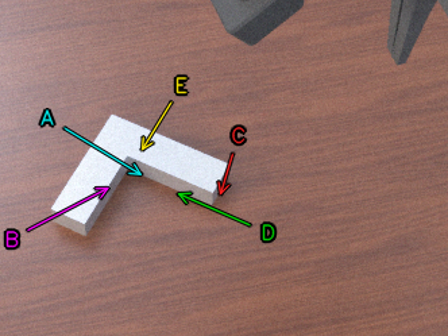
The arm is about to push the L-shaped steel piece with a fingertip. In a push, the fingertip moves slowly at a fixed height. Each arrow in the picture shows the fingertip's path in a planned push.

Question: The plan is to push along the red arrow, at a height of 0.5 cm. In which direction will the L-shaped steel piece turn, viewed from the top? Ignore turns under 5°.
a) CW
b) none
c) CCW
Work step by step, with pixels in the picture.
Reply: The push goes from (232, 153) to (220, 193).
In the picture, it goes mostly down.
The center of mass is at (133, 170).
The push's line passes right of the center of mass.
Pushing down, right of the center of mass, turns it clockwise.
Answer: a
